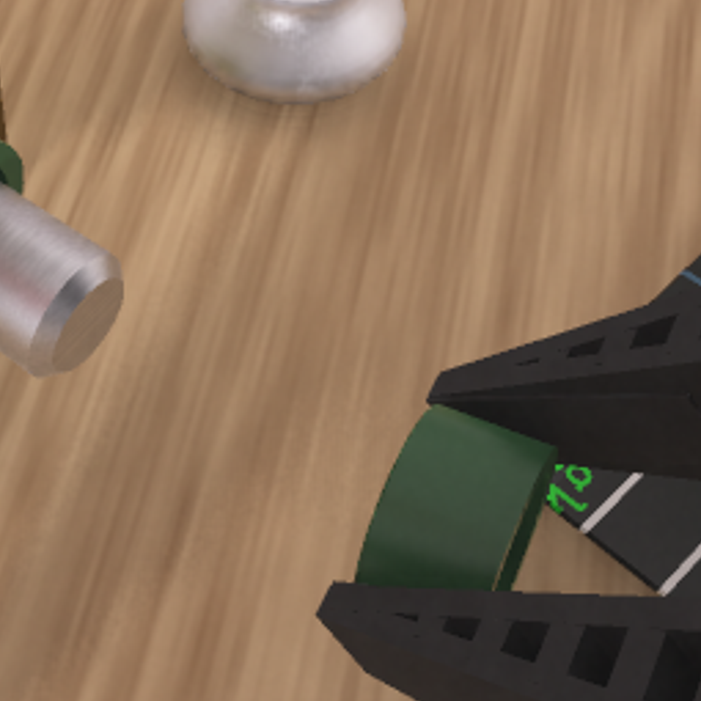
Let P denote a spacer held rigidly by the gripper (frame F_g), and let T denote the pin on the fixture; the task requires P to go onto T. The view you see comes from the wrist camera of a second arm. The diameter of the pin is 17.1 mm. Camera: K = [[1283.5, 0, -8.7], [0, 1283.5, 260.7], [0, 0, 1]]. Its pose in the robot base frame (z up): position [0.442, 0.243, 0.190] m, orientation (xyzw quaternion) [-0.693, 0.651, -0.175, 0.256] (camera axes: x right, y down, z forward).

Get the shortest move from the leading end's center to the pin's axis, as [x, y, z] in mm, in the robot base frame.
[-7.1, 5.4, 12.6]

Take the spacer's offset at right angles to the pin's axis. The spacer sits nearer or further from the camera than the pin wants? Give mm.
Further, 15.2 mm.

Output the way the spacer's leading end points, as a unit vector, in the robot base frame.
[0.46, 0.88, -0.14]

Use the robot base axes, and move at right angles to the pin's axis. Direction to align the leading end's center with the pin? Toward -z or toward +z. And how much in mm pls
+z, 12.6 mm

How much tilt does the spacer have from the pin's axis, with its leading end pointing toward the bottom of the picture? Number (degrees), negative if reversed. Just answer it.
12

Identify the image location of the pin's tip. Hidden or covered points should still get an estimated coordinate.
(89, 325)

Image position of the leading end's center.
(397, 509)

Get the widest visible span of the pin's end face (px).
111 px

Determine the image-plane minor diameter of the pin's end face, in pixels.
41 px

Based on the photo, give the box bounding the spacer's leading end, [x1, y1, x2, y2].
[350, 403, 440, 614]

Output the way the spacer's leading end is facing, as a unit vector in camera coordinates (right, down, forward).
[-0.82, -0.31, 0.49]

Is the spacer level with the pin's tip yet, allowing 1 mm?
No

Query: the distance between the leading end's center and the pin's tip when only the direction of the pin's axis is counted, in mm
37.8 mm

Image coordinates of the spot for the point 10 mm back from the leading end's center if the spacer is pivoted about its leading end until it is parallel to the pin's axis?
(476, 562)
